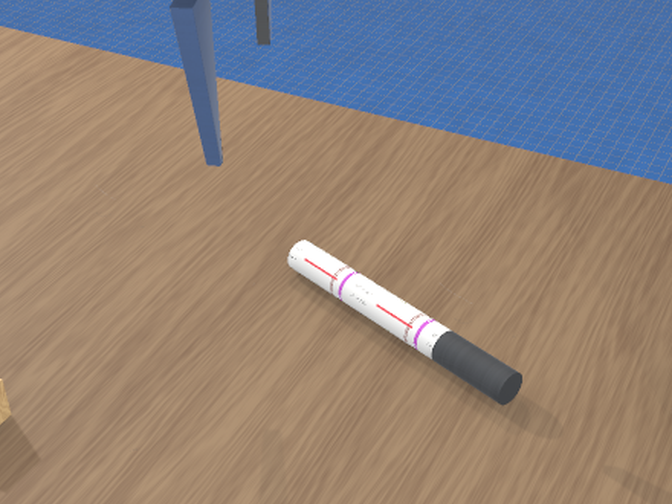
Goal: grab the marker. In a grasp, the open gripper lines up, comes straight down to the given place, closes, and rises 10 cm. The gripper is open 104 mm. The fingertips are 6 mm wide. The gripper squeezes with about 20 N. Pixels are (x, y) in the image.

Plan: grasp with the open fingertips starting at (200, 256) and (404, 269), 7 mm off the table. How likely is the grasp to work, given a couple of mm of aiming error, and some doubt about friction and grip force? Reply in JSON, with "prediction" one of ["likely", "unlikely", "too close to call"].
{"prediction": "unlikely"}
